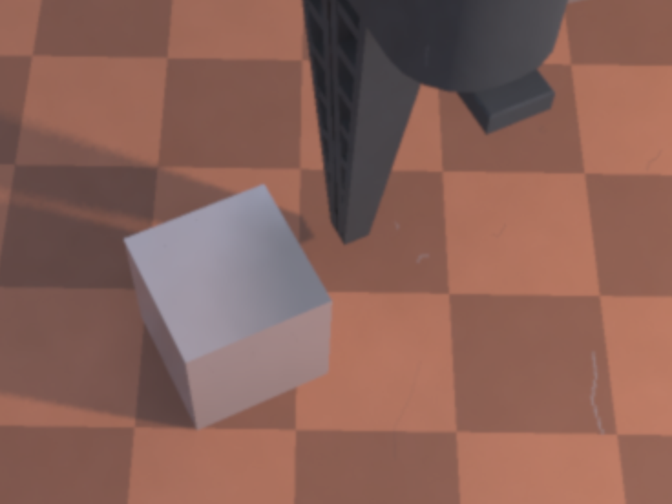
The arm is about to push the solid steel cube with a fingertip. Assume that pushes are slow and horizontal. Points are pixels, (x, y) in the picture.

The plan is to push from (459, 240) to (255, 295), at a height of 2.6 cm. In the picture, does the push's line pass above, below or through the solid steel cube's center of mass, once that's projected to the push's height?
Through it

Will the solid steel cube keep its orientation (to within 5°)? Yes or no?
Yes
